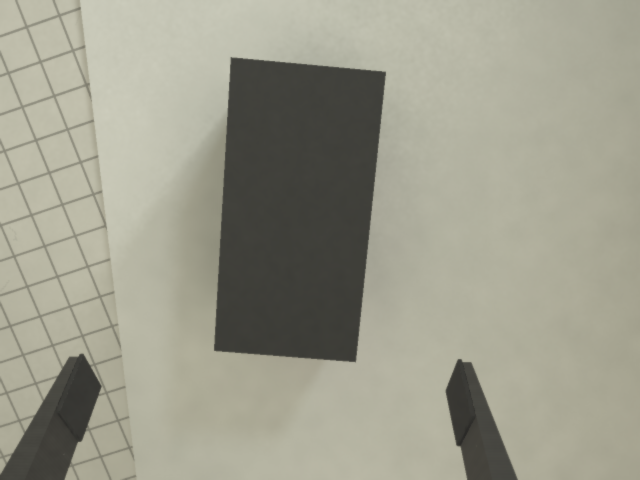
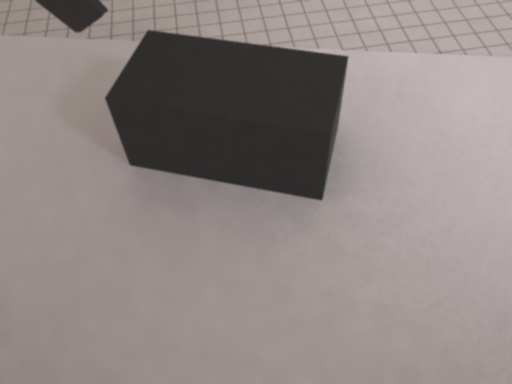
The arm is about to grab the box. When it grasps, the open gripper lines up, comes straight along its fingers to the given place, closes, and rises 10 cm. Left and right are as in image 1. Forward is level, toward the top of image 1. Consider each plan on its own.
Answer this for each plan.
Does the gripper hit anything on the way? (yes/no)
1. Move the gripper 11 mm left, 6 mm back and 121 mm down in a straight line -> yes
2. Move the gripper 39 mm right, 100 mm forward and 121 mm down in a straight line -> yes
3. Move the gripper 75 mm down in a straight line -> no
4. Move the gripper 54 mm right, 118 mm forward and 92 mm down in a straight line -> yes
